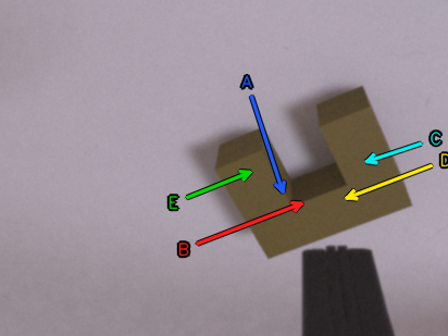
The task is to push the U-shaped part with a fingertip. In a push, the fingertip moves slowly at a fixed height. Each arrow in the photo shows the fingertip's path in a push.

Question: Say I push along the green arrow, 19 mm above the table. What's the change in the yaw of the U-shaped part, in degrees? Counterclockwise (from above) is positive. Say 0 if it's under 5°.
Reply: -12
